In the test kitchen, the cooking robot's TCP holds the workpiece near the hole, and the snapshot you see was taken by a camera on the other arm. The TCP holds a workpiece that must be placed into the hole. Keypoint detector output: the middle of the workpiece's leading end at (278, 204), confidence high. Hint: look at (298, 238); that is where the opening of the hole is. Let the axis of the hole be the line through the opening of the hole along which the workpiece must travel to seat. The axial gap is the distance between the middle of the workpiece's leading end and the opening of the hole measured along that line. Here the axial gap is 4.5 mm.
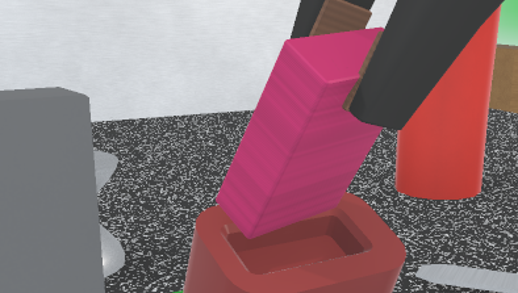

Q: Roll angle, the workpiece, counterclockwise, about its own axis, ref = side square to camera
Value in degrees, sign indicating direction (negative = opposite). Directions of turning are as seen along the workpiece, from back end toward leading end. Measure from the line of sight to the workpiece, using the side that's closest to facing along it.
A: -32

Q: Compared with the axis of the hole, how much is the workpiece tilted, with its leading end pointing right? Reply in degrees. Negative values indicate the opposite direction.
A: -10

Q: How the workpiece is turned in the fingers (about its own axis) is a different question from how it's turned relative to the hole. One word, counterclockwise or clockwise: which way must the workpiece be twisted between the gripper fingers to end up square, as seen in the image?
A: clockwise

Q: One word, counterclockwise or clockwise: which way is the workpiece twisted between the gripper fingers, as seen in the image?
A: counterclockwise

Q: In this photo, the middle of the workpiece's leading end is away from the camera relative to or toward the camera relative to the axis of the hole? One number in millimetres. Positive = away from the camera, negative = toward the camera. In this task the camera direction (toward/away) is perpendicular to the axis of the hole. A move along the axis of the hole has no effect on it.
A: 7.8

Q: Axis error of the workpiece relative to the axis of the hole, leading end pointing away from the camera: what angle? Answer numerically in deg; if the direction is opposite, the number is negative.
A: 5

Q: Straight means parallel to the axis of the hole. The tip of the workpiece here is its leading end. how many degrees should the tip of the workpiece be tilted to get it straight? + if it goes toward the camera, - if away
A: +5°

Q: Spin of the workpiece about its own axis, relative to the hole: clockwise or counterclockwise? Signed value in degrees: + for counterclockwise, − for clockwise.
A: 13

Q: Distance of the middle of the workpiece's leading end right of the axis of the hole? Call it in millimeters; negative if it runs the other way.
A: -8.5

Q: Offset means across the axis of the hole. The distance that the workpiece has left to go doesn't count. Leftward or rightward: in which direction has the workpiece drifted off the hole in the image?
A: Leftward

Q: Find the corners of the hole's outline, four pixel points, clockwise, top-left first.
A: (224, 229), (337, 209), (368, 246), (254, 271)

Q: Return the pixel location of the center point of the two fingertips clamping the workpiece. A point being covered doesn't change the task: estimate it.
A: (340, 94)

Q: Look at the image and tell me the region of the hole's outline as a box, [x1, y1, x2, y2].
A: [224, 209, 368, 271]

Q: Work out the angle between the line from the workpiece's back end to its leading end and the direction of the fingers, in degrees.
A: 18

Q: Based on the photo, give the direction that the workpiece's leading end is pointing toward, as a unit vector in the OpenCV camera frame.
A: [-0.40, 0.65, 0.64]

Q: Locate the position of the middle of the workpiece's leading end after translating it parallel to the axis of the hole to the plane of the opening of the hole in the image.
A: (275, 215)
